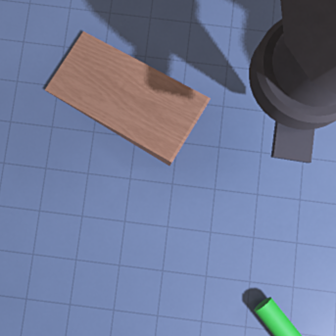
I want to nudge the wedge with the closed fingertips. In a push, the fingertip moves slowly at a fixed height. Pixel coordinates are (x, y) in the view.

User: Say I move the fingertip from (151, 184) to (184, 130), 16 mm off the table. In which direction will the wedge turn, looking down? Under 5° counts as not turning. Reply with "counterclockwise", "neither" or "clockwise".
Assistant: counterclockwise
